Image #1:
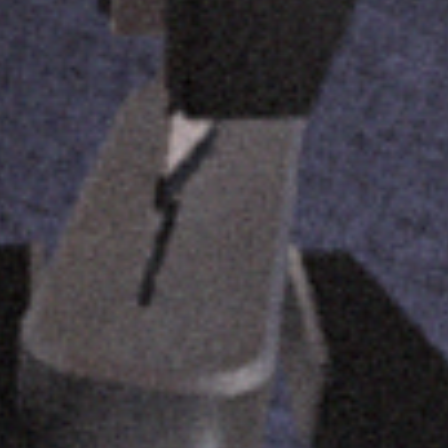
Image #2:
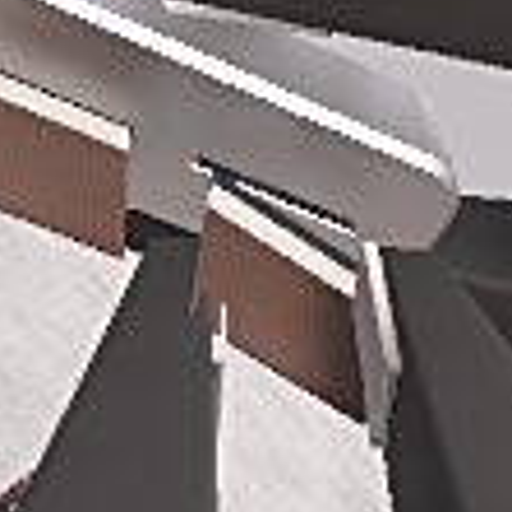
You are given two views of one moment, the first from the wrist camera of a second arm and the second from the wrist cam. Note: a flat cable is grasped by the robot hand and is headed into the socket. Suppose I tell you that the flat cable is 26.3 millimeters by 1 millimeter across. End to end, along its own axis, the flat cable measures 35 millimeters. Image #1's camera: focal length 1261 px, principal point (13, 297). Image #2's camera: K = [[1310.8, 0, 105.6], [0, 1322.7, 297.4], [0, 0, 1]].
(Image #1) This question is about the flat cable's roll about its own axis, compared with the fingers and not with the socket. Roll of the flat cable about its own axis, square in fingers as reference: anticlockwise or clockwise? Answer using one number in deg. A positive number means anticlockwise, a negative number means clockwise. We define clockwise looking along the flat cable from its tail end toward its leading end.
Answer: -31
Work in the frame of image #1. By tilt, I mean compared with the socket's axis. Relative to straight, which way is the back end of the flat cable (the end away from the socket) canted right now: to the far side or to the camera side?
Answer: Far side
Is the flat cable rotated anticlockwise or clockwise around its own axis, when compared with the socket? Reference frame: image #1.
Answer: clockwise
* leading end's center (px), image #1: (186, 176)
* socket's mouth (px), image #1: (158, 249)
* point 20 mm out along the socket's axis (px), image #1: (177, 89)
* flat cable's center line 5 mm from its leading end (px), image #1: (191, 134)
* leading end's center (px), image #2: (288, 221)
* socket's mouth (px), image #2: (276, 195)
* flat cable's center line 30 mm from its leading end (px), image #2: (279, 345)
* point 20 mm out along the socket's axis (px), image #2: (286, 274)
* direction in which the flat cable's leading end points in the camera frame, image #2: [0.15, -0.55, 0.82]
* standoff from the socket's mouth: 9.7 mm
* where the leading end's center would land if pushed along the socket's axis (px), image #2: (283, 184)
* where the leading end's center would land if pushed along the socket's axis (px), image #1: (177, 251)
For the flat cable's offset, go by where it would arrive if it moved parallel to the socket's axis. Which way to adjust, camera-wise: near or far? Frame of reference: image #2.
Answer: Far.
